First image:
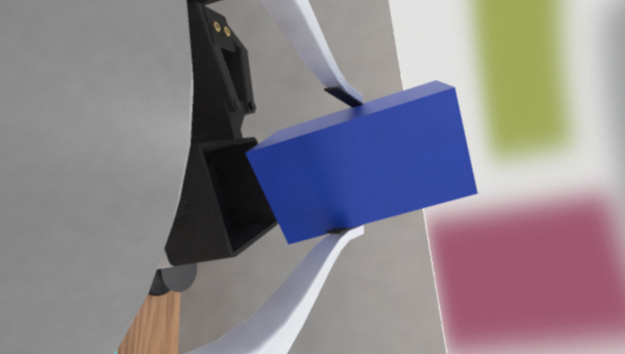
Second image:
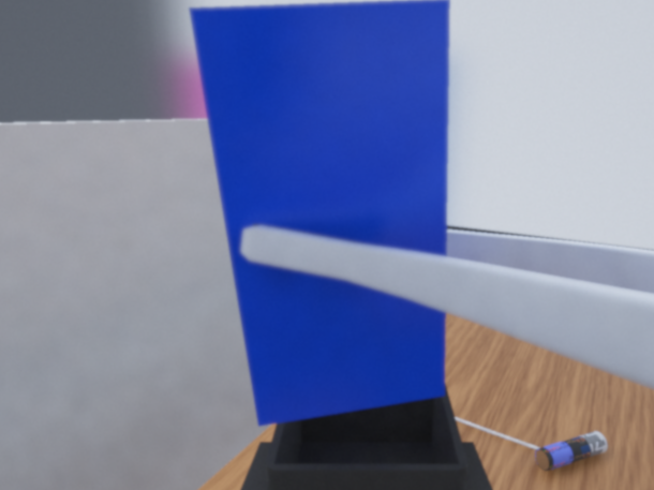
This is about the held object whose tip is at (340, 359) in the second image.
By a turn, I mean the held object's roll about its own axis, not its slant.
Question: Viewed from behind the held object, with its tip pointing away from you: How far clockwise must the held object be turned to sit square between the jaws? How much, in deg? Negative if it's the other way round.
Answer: 21
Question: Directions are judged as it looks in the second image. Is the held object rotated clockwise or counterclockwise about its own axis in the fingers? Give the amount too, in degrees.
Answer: 21 deg counterclockwise
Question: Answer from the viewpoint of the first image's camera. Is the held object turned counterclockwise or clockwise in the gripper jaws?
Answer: counterclockwise
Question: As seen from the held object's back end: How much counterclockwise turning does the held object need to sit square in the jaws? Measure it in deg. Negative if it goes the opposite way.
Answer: -21
